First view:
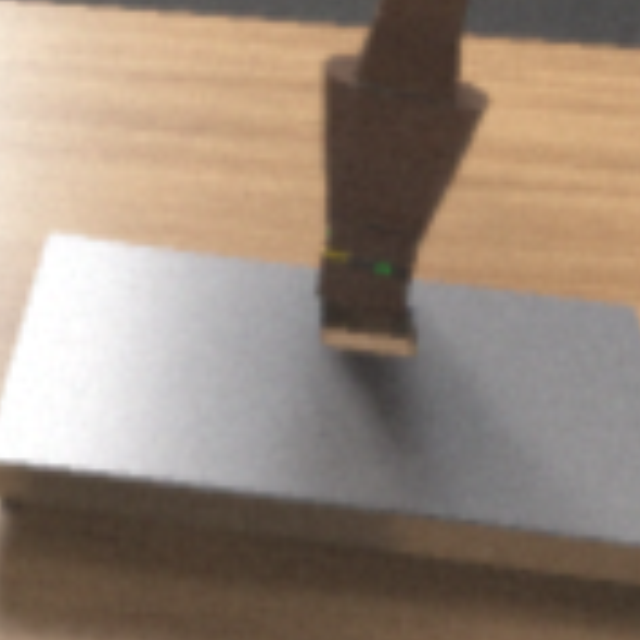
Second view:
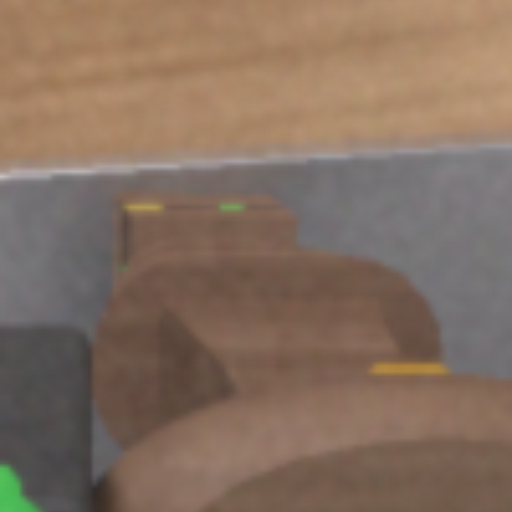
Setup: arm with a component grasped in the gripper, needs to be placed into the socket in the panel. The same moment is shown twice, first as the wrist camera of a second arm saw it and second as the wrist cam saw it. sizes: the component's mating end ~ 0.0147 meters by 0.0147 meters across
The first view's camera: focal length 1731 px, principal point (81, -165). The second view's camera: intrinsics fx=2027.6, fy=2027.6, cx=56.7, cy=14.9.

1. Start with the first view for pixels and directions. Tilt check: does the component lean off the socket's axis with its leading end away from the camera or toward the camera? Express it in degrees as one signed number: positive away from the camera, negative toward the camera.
-4
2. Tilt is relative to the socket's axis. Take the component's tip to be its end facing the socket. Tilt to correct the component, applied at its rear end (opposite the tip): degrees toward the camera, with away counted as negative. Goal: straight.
4°
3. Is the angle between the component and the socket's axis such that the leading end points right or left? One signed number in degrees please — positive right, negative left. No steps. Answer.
-5
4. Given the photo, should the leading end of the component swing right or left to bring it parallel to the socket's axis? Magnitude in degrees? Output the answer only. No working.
right, 5 degrees
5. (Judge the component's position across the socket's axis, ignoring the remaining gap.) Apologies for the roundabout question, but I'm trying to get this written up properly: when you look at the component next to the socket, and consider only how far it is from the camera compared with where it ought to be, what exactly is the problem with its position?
It's too far from the camera
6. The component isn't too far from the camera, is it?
Yes, it is.
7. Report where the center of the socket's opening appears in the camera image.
(368, 324)
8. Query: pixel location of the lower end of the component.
(360, 290)
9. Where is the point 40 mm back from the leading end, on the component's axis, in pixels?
(409, 65)
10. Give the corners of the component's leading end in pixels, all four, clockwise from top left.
(321, 262), (401, 282), (400, 319), (316, 298)
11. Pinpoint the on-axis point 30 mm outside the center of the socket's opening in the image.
(389, 156)
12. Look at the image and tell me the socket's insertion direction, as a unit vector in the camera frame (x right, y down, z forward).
[-0.07, 0.96, 0.26]
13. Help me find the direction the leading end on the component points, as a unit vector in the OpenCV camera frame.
[-0.17, 0.96, 0.21]
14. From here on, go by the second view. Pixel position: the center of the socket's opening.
(204, 338)
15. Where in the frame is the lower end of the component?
(188, 268)
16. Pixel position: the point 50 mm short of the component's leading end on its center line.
(304, 410)
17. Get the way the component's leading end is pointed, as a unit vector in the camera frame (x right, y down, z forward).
[-0.10, -0.08, 0.99]
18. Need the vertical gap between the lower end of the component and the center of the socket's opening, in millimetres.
1.9 mm
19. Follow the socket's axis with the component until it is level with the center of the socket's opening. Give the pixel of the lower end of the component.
(186, 263)
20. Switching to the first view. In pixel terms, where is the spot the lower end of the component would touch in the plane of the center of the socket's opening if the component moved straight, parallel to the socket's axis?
(358, 300)
